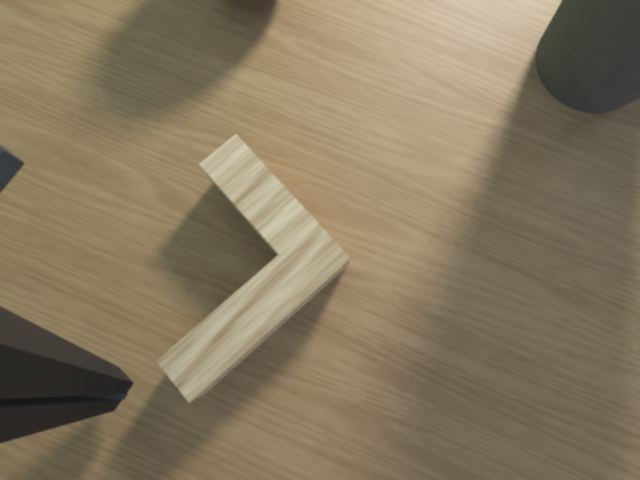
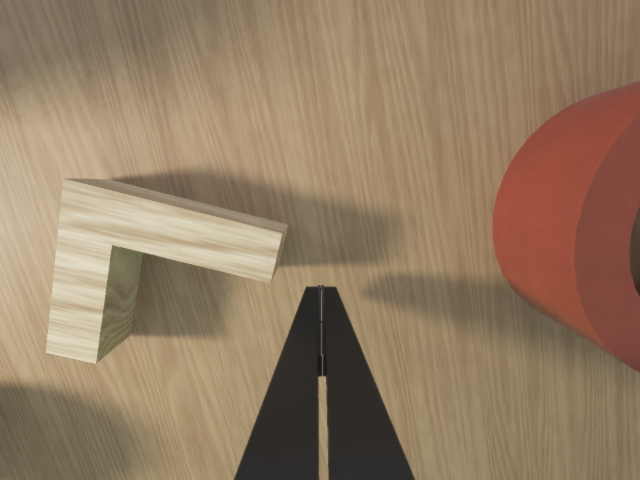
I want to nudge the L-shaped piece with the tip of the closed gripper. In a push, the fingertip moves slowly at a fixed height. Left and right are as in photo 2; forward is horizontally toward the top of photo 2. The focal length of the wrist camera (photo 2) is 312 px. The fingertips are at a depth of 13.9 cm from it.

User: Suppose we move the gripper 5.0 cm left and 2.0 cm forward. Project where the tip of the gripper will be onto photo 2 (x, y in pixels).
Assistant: [206, 251]

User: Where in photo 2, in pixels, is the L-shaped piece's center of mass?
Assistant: [150, 252]

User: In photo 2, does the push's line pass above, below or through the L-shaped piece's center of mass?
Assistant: Above it

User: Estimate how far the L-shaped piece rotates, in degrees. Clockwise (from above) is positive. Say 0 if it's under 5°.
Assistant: -9

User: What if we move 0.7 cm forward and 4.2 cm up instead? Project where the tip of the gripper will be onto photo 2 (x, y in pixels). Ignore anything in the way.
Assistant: [321, 320]

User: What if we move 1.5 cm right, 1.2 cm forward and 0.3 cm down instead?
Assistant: [354, 266]

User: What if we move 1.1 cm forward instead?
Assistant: [321, 271]
